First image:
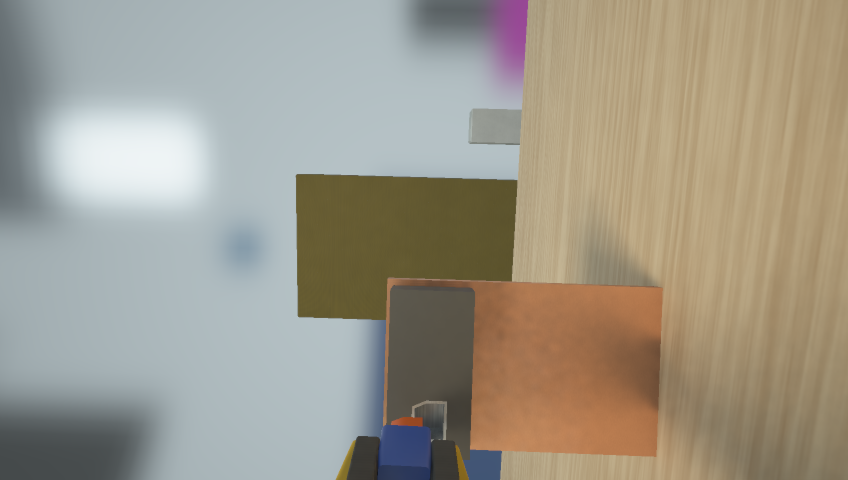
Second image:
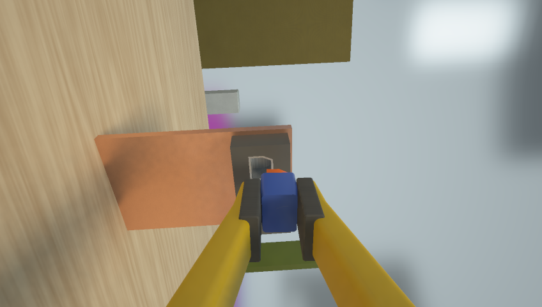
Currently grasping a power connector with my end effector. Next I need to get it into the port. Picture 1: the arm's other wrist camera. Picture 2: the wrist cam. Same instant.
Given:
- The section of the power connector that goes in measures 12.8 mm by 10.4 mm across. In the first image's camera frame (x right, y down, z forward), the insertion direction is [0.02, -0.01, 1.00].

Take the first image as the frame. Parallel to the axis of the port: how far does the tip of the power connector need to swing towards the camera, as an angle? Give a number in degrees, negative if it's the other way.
-8

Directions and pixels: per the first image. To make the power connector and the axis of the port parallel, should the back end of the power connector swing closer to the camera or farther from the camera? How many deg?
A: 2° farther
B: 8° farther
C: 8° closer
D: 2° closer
C

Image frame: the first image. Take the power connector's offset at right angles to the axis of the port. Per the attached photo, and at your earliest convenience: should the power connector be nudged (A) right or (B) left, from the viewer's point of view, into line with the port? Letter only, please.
A

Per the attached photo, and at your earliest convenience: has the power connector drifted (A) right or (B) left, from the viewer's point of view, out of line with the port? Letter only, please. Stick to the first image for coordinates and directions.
B

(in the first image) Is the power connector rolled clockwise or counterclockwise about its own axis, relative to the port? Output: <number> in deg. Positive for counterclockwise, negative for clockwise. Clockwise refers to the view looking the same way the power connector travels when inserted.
-2
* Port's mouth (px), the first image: (429, 421)
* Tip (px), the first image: (406, 433)
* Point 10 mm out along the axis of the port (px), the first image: (428, 432)
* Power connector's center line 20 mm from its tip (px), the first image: (404, 471)
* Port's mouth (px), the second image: (261, 168)
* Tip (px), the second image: (277, 180)
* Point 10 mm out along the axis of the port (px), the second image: (261, 178)
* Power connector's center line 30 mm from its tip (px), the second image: (279, 213)
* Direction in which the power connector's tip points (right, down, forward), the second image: [-0.02, -0.37, 0.93]
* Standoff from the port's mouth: 12.0 mm
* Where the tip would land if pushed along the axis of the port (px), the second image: (275, 167)
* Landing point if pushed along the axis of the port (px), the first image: (408, 420)

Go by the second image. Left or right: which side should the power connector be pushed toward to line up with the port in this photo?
left

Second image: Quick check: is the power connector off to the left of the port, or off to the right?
It's off to the right.

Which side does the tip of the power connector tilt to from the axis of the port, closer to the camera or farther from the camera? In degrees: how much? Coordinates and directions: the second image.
Farther, 8°

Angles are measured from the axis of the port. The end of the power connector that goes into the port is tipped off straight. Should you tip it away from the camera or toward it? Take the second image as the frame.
toward
